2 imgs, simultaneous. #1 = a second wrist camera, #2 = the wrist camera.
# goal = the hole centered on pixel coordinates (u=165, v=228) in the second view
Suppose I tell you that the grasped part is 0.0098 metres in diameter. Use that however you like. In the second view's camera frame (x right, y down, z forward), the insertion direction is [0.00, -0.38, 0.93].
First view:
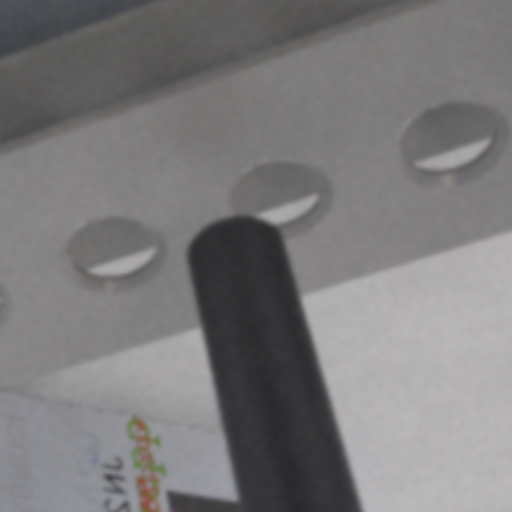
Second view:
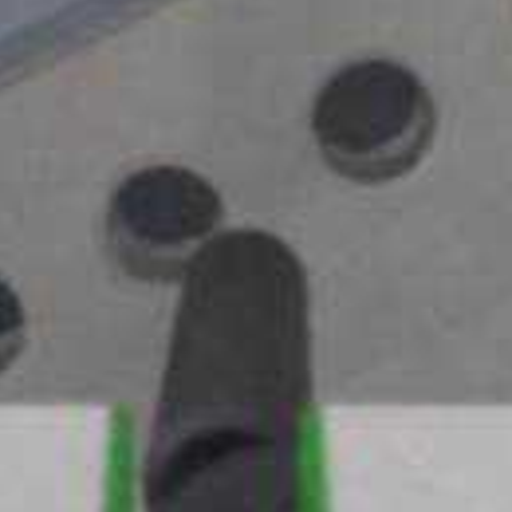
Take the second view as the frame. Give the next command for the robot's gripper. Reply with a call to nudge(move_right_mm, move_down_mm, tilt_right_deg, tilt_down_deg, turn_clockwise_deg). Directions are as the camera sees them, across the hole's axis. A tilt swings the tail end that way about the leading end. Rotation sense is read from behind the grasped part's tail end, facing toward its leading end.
nudge(-6.4, -2.6, 2, 0, 0)
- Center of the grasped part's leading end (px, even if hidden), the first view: [233, 244]
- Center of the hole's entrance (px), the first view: [276, 201]
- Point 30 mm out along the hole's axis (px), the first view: [332, 425]
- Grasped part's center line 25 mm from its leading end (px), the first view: [285, 447]
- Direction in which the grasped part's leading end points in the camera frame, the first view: [-0.06, -0.64, 0.76]
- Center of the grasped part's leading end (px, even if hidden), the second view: [245, 287]
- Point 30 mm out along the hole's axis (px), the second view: [156, 321]
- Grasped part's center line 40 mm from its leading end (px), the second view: [232, 444]
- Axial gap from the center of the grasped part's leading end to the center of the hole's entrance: 9.4 mm
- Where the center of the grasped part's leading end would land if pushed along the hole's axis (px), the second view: [243, 260]
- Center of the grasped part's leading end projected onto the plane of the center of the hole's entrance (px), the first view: [220, 181]
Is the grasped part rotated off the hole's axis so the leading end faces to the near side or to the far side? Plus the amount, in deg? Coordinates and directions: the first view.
Near side, 1°
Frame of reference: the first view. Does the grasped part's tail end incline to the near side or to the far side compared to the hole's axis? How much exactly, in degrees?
Far side, 1°
